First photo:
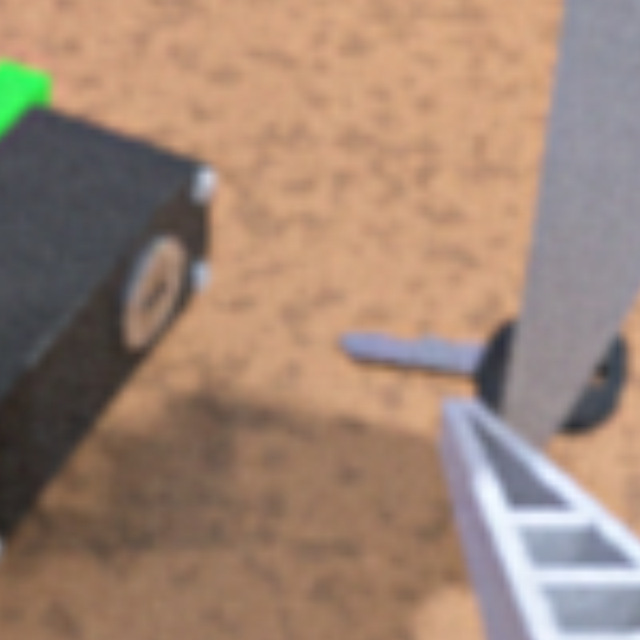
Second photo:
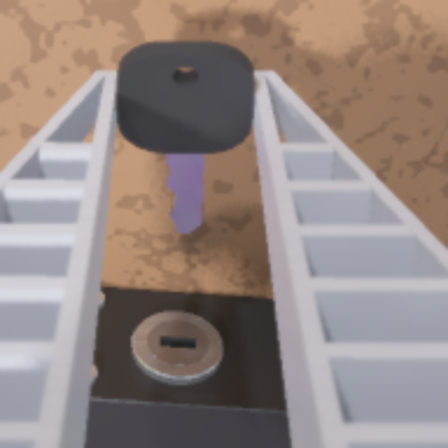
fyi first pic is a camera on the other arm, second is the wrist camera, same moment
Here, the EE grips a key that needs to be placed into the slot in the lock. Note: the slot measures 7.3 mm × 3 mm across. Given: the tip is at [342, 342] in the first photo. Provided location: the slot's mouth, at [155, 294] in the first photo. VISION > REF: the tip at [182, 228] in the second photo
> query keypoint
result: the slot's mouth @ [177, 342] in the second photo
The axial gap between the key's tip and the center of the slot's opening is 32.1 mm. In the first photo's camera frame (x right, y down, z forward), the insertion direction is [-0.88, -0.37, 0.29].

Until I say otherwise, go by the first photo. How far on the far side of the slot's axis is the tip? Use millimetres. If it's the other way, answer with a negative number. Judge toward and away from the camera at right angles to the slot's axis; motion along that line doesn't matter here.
-1.4
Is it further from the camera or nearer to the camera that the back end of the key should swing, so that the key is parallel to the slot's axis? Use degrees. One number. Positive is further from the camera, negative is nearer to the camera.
8
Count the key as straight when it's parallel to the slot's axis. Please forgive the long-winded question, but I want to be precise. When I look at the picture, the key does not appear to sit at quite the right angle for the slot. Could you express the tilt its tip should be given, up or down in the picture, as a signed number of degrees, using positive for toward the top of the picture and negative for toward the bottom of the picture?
+13°
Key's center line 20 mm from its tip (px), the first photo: [465, 360]
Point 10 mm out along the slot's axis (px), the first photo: [210, 316]
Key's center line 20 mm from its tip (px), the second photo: [184, 156]
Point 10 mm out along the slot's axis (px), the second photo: [182, 305]
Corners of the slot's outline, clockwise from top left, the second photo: [160, 335], [195, 338], [195, 348], [160, 346]
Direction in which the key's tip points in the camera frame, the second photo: [0.00, 0.74, 0.67]
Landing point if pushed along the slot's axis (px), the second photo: [168, 355]
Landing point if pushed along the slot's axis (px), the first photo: [161, 271]
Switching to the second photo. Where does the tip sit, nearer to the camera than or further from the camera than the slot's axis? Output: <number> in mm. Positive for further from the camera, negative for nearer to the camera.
-3.8
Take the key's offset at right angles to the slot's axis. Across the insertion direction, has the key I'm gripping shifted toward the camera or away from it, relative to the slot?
It has shifted toward the camera.
